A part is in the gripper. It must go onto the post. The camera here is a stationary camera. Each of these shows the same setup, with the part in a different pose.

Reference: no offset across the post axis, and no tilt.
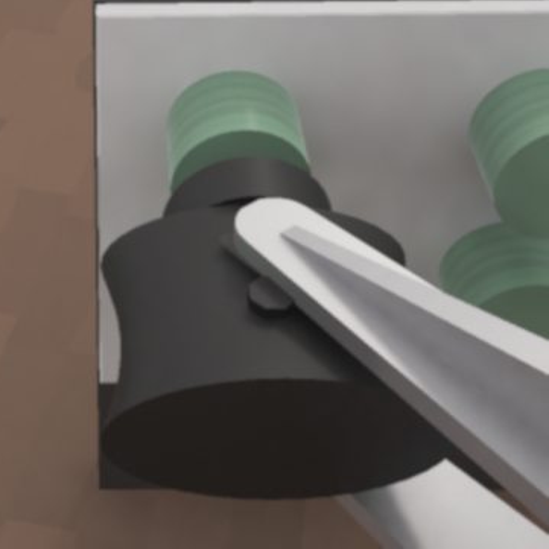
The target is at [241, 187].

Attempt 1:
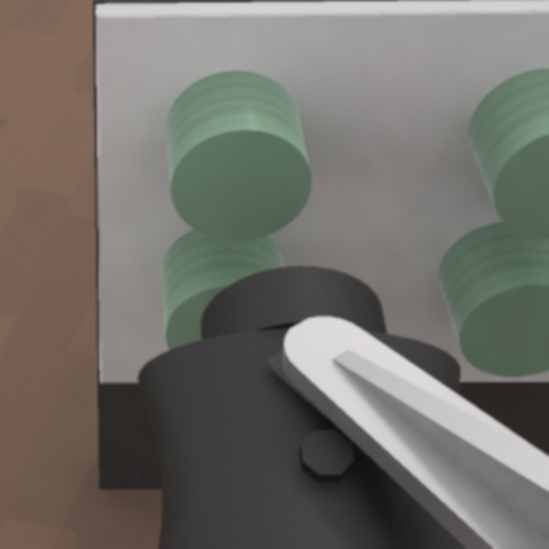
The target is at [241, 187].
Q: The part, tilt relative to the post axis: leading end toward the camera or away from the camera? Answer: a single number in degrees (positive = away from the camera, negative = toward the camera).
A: -10

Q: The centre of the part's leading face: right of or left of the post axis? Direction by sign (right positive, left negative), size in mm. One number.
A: 4.6

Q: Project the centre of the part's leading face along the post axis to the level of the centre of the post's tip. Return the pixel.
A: [271, 207]

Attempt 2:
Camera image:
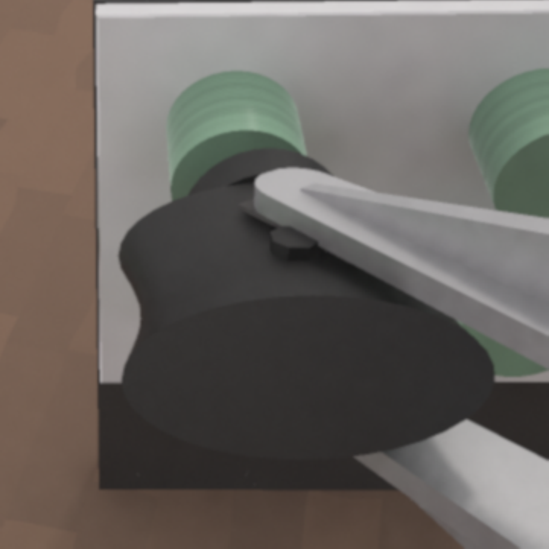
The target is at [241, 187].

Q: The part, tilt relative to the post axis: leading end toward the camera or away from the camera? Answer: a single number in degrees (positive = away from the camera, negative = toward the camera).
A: 14

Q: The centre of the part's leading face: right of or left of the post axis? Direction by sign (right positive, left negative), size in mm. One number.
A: 2.9

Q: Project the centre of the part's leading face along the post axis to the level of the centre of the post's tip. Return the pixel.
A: [257, 185]

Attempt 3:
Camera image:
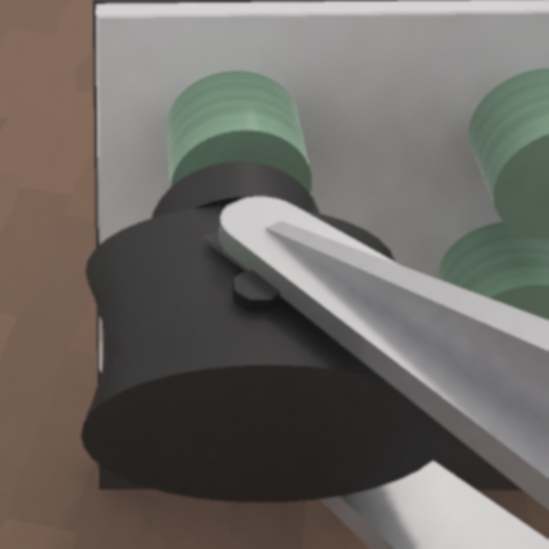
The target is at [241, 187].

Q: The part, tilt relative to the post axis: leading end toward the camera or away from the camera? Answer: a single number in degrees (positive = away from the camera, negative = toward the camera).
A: 5

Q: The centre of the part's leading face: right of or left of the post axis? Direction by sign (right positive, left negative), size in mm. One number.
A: -2.2

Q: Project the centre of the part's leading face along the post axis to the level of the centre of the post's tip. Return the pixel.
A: [227, 185]

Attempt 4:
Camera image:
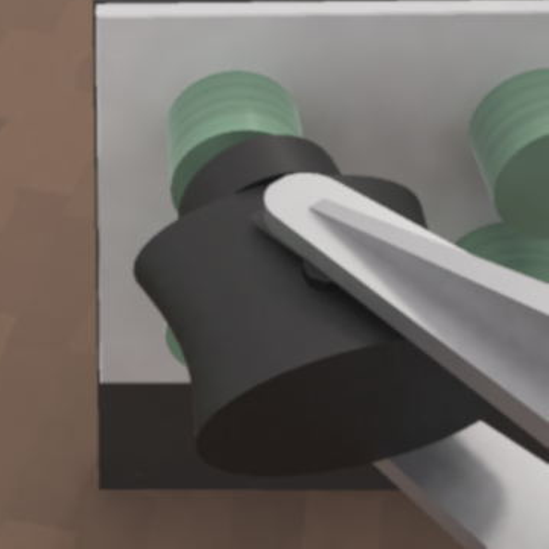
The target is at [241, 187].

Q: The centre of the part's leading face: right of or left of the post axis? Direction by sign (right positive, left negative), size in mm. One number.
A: 2.6

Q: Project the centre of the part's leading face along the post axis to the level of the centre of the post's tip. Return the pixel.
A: [255, 180]

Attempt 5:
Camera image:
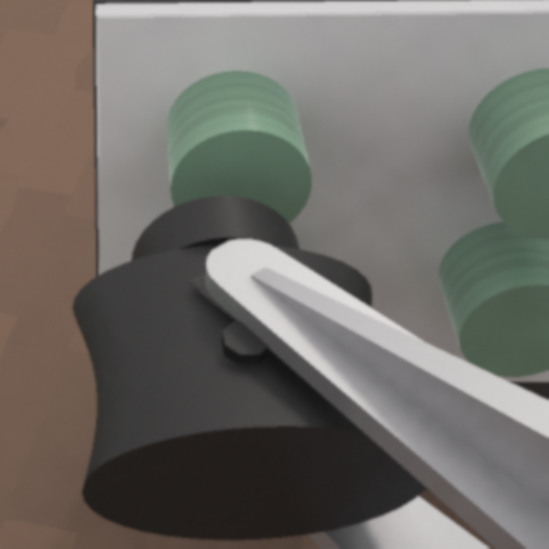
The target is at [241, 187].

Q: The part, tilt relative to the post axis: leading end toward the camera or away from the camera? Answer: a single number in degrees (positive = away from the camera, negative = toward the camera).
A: -1

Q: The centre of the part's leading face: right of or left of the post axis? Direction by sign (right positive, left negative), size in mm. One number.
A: -6.1

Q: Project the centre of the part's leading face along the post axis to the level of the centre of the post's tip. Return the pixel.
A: [209, 215]

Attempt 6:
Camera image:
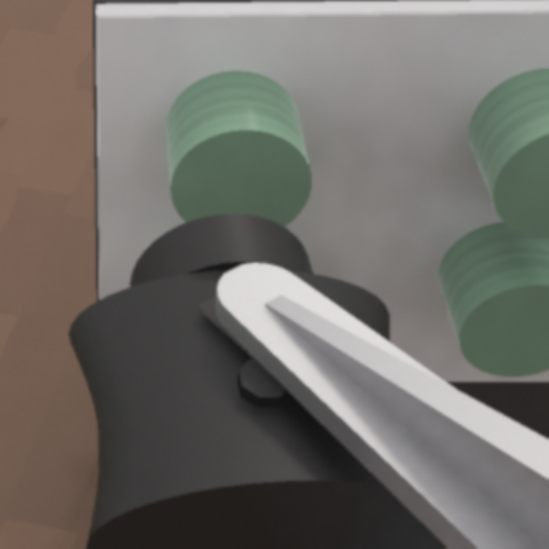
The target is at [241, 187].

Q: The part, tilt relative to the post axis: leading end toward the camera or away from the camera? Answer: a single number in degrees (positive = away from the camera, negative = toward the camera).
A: -4

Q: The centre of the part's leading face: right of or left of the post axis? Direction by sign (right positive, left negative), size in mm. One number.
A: -5.4

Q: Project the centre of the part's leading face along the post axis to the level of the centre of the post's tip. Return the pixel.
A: [208, 182]

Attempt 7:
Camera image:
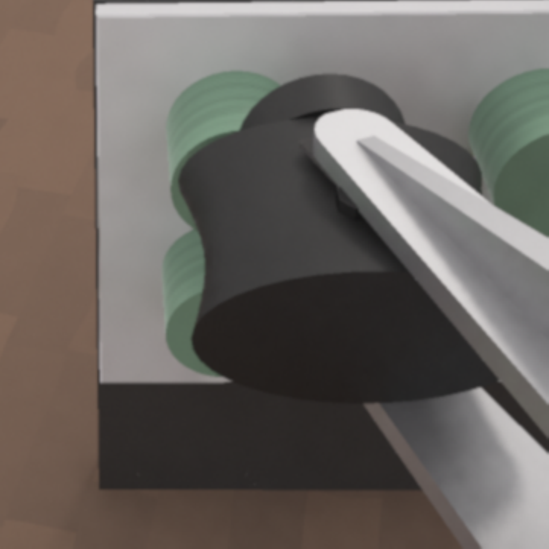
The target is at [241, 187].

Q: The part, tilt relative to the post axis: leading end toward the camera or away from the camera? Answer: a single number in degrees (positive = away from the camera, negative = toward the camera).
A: 1

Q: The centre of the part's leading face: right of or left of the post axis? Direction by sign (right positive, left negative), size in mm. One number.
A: 14.6

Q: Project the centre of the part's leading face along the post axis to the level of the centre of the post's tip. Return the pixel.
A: [319, 143]
